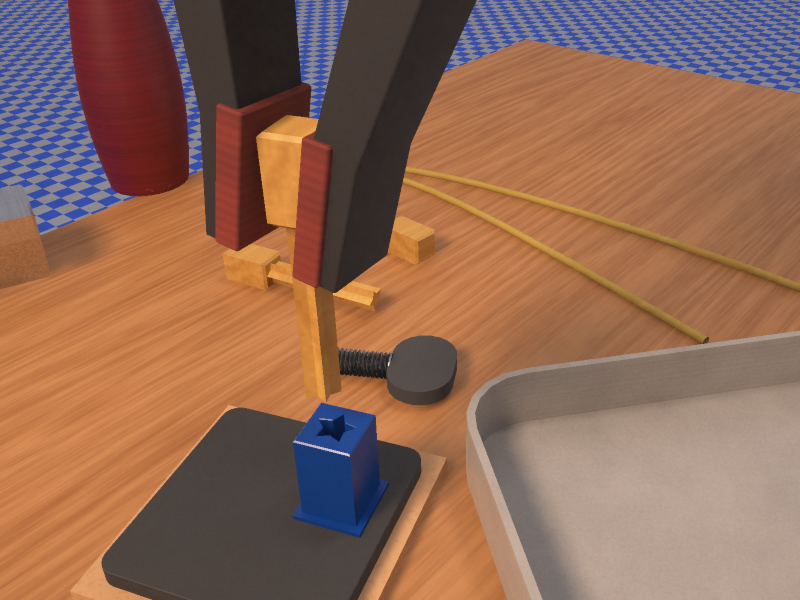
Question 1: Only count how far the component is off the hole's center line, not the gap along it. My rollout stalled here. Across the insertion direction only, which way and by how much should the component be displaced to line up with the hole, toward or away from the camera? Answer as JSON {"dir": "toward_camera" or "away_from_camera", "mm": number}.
{"dir": "toward_camera", "mm": 1.7}

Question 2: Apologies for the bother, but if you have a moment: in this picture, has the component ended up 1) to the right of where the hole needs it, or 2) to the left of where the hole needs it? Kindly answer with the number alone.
2
